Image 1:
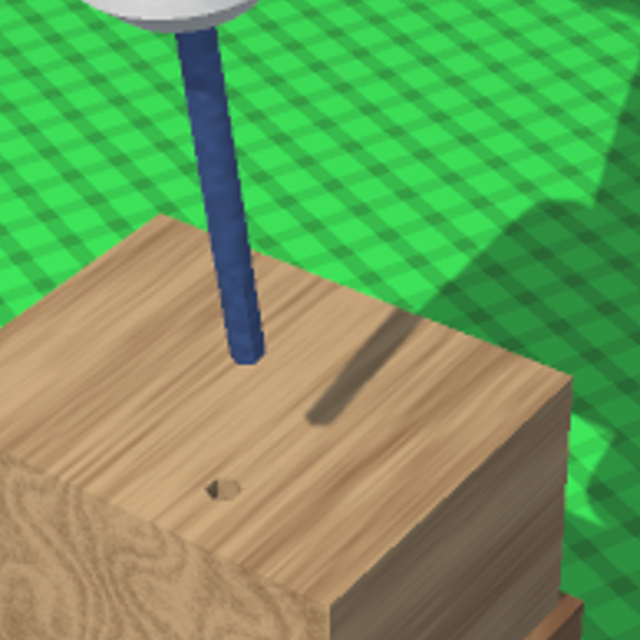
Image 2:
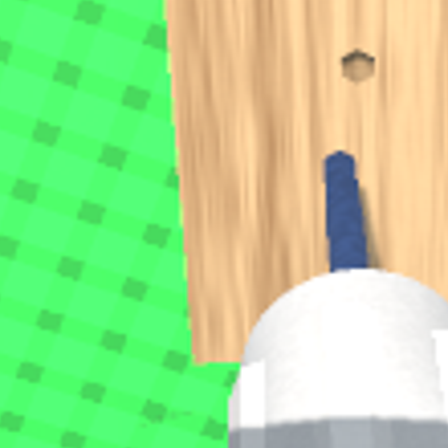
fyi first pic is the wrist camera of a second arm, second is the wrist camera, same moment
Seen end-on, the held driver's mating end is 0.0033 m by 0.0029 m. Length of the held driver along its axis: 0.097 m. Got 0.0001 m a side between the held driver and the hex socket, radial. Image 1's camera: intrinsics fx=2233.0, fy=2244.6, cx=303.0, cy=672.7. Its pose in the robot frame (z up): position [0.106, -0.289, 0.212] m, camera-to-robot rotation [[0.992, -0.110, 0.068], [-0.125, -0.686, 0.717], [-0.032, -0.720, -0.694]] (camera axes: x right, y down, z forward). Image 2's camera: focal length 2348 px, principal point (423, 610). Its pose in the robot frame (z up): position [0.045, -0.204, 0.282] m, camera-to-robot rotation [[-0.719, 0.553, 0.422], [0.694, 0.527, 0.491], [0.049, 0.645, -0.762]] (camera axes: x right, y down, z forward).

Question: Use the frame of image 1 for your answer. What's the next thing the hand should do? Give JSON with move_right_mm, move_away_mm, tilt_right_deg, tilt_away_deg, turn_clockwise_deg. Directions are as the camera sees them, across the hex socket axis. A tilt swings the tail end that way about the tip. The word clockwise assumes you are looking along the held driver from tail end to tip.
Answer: {"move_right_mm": -3.0, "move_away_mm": -0.3, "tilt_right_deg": 5, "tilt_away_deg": 4, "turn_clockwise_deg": 1}
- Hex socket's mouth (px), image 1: (223, 489)
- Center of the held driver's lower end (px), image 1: (248, 355)
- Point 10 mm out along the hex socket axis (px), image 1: (217, 403)
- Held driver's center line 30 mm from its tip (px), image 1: (200, 62)
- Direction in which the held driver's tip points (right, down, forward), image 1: [0.11, 0.67, 0.74]
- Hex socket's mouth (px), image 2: (357, 66)
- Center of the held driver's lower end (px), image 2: (339, 165)
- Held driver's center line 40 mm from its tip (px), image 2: (360, 380)
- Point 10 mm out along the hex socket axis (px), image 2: (360, 117)
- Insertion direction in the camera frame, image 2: [-0.05, -0.65, 0.76]
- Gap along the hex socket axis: 15 mm
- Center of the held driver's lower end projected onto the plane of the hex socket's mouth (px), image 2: (336, 88)
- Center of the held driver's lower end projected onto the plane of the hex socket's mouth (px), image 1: (255, 485)
